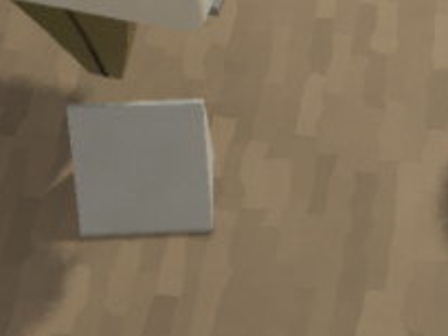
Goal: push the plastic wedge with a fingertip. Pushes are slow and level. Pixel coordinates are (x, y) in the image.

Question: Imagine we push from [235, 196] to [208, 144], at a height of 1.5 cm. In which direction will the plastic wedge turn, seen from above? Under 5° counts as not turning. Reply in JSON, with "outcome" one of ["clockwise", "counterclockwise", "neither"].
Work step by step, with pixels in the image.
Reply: In the image, it goes mostly up.
The center of mass is at [144, 165].
The push's line passes right of the center of mass.
Pushing up, right of the center of mass, turns it counterclockwise.
Answer: {"outcome": "counterclockwise"}
